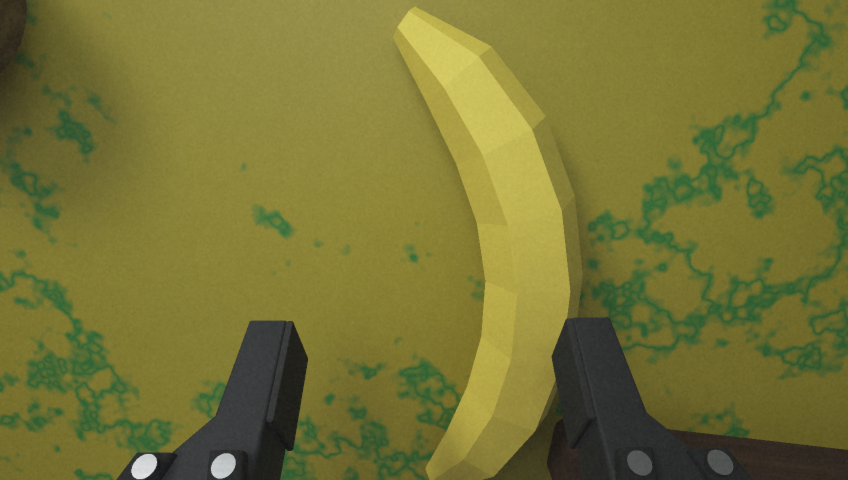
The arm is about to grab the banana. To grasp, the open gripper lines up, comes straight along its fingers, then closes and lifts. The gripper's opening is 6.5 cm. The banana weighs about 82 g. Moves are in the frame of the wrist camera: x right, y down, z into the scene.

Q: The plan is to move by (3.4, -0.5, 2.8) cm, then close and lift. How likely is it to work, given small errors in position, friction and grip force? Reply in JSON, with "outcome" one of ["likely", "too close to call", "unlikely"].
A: {"outcome": "too close to call"}
